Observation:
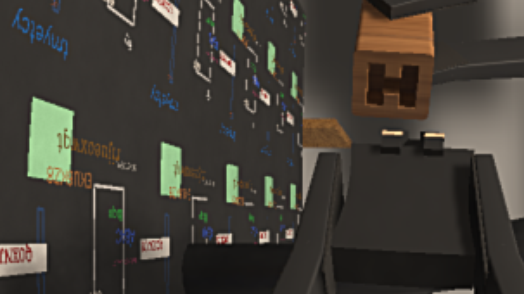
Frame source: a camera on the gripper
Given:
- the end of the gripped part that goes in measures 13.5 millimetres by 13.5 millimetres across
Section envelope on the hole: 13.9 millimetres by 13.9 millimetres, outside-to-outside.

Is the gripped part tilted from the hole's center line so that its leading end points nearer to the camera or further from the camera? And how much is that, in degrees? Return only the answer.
1° further
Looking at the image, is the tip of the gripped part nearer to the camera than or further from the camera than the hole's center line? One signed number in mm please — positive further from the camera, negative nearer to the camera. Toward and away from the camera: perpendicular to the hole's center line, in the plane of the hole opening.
-5.9
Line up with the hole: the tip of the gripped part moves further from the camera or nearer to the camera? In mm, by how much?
5.9 mm further
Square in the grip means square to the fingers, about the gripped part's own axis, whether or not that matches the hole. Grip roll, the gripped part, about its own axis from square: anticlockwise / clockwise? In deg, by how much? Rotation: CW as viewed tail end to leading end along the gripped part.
0°
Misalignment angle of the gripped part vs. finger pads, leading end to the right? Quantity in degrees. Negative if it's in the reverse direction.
+4
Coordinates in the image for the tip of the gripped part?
(414, 143)
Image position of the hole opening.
(391, 86)
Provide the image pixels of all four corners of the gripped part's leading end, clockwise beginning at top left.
(399, 130), (430, 132), (429, 156), (399, 154)
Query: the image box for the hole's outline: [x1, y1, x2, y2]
[366, 63, 418, 107]
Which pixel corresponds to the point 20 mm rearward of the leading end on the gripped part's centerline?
(408, 201)
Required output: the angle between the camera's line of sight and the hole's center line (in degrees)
33
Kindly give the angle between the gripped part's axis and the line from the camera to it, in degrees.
37
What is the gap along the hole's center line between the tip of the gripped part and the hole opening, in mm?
33.6
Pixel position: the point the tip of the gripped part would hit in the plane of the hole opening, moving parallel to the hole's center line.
(414, 68)
